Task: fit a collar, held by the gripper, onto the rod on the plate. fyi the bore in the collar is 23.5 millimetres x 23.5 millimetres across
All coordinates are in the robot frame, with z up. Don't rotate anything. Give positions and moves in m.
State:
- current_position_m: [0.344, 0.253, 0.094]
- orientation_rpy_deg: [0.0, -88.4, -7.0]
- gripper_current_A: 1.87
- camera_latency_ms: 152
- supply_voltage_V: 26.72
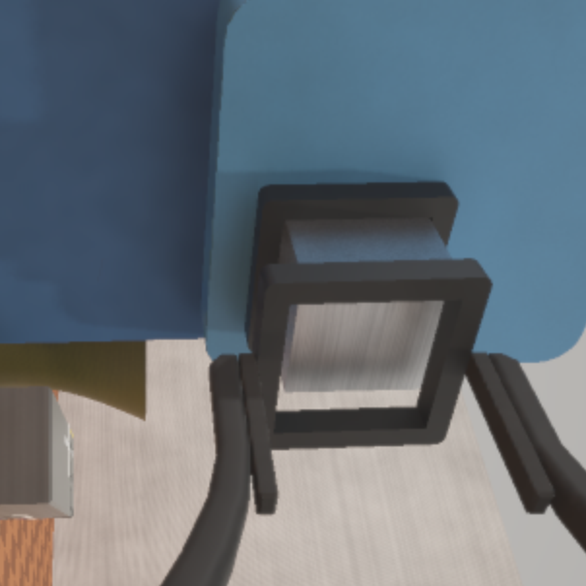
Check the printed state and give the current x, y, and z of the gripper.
[0.344, 0.253, 0.094]
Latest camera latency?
152 ms
